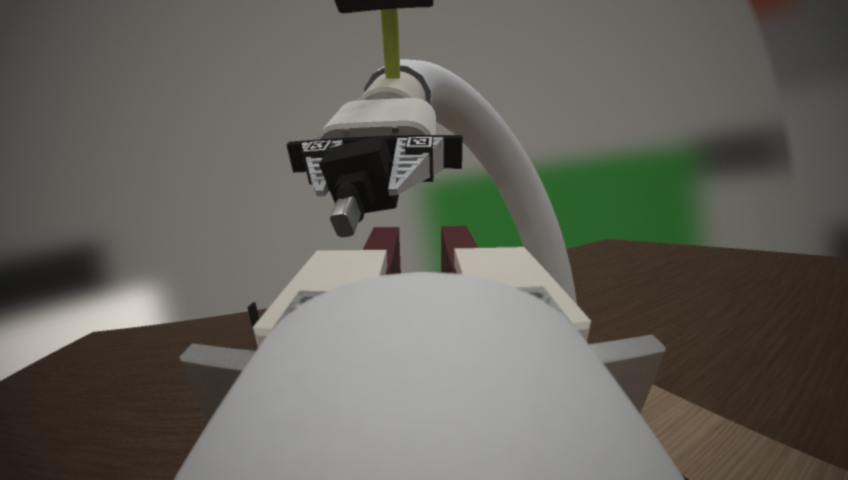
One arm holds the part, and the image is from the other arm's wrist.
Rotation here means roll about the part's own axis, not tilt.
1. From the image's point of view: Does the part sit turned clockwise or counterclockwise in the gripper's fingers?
counterclockwise
